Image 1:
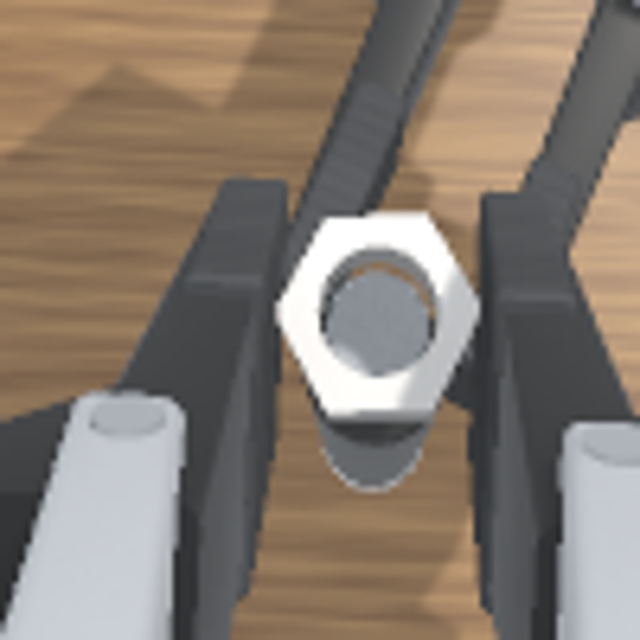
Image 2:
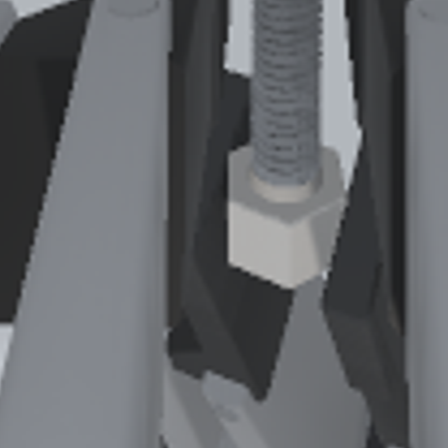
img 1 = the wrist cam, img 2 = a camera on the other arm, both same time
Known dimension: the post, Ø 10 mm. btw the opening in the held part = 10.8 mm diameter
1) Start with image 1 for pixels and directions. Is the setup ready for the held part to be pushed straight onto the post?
Yes. It's lined up and straight, so push it straight on.
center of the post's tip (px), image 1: x=378, y=326
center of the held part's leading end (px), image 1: x=378, y=324
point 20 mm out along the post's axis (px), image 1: x=379, y=291
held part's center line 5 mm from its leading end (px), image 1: x=378, y=316
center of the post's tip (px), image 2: x=285, y=164
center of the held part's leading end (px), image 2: x=285, y=173
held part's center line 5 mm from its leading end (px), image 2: x=285, y=209
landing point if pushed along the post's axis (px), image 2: x=285, y=164
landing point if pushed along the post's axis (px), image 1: x=378, y=326

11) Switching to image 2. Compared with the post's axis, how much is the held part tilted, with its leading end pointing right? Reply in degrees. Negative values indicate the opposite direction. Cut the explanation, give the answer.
0
